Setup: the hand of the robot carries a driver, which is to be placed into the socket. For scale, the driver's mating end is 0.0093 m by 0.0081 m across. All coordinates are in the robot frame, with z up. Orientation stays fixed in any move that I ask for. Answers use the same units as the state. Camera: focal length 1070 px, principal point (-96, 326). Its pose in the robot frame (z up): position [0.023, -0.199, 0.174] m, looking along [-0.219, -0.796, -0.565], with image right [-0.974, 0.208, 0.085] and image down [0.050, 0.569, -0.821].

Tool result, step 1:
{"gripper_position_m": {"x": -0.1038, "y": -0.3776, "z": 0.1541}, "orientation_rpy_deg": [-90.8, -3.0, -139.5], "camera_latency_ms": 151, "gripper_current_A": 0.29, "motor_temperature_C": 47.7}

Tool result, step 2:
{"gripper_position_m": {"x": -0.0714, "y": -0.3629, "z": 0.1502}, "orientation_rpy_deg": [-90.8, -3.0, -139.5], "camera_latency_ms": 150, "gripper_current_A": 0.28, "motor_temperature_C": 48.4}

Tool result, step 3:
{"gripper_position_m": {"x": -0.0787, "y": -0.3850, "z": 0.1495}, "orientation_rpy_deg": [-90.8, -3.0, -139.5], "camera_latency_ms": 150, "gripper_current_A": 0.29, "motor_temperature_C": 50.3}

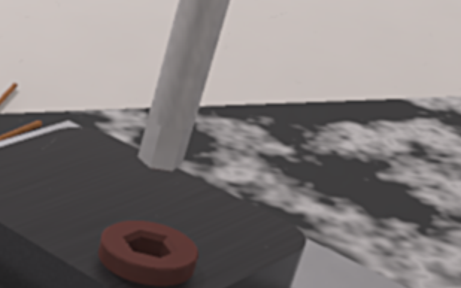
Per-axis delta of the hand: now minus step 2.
{"x": -0.0073, "y": -0.0221, "z": -0.0007}
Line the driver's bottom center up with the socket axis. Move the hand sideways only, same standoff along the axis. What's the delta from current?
{"x": -0.0033, "y": -0.0014, "z": 0.0000}
